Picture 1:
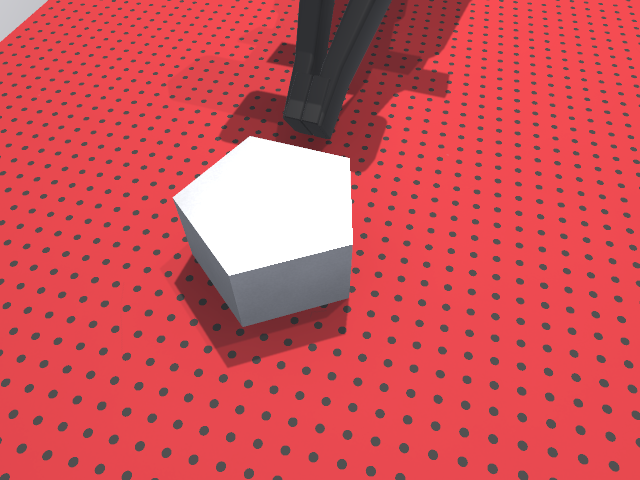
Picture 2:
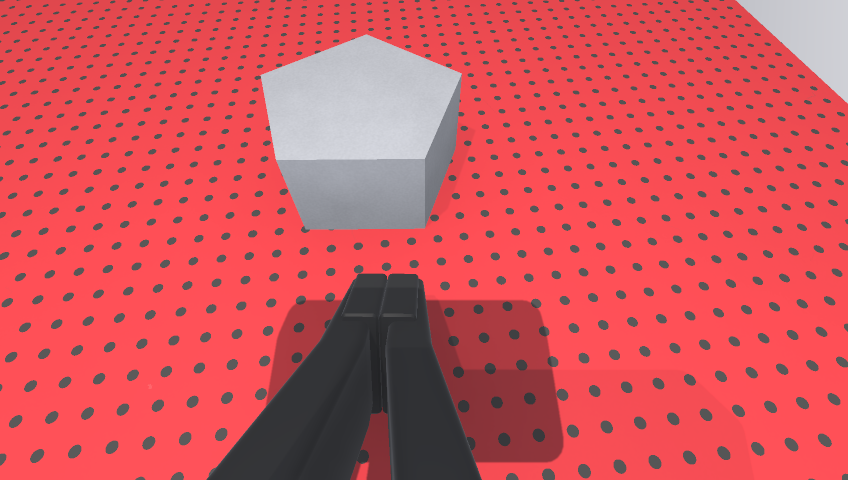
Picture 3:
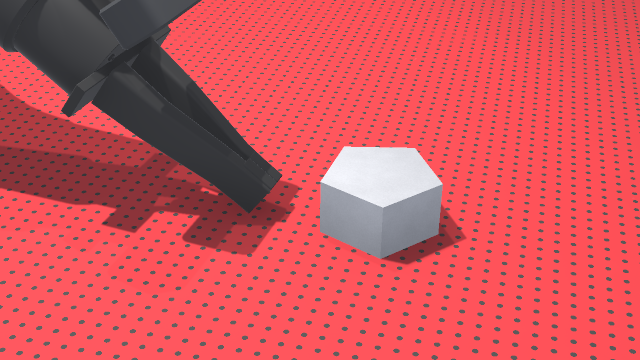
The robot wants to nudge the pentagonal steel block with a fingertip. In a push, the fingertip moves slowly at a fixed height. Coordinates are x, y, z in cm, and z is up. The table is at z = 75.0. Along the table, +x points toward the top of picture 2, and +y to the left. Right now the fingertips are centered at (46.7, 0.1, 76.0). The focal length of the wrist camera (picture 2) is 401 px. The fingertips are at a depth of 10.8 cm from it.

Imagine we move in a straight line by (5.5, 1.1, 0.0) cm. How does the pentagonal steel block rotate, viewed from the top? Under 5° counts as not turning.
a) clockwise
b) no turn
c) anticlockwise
b

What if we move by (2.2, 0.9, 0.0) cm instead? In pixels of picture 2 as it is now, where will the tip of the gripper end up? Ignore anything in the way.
(361, 248)

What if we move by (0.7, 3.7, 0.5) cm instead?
(251, 285)

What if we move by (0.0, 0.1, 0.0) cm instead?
(386, 318)

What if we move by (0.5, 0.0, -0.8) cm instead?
(391, 311)
